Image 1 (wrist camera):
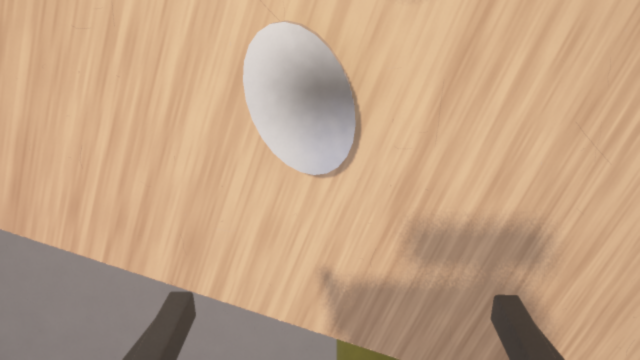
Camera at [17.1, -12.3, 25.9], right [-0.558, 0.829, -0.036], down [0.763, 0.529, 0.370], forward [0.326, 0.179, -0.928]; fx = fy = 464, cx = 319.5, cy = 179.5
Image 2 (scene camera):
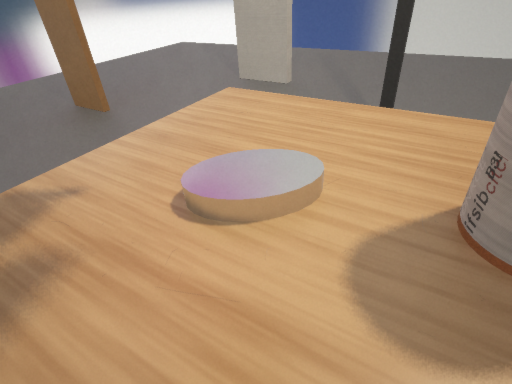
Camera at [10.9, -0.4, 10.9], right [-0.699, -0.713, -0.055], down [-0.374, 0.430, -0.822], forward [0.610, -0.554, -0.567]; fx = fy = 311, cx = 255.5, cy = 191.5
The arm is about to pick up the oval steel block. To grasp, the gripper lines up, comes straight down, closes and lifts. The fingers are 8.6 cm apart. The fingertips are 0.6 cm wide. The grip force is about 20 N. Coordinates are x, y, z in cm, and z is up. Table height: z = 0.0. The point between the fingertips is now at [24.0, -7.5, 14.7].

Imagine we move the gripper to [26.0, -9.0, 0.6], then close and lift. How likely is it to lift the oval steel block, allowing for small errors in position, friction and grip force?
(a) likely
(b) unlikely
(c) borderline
b
